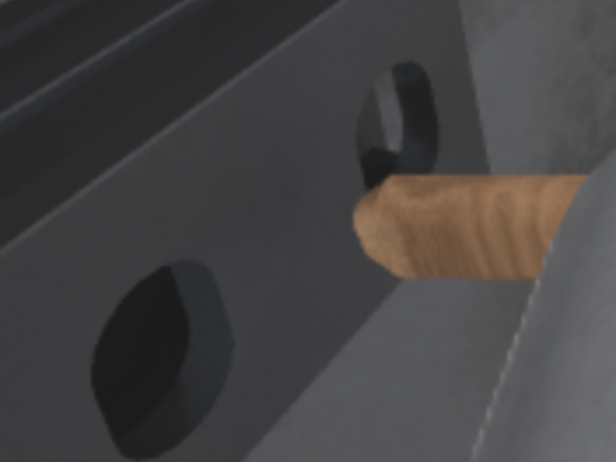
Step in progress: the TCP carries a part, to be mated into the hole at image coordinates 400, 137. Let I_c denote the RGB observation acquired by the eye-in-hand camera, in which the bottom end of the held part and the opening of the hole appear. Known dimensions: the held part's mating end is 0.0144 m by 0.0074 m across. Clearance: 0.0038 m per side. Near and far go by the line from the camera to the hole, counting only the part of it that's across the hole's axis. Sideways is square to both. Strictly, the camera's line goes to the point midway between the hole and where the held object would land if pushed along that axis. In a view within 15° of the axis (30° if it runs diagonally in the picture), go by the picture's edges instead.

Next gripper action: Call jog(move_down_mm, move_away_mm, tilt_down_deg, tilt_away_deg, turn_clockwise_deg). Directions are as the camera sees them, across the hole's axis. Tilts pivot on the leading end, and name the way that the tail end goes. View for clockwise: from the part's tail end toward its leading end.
jog(-11.2, 11.1, 11, -5, 7)
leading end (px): (369, 226)
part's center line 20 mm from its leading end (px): (525, 227)
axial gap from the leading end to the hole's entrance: 8.0 mm
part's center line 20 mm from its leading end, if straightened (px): (510, 260)
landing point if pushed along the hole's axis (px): (315, 213)
